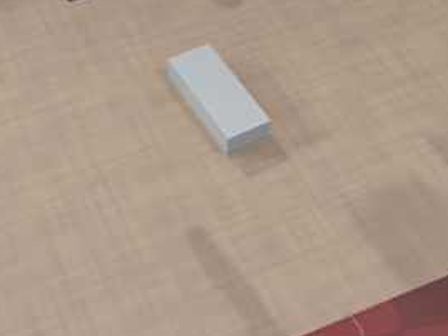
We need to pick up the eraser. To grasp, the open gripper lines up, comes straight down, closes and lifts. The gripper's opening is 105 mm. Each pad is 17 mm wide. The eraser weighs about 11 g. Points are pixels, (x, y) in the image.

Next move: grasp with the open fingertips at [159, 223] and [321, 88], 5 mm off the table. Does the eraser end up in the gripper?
No.
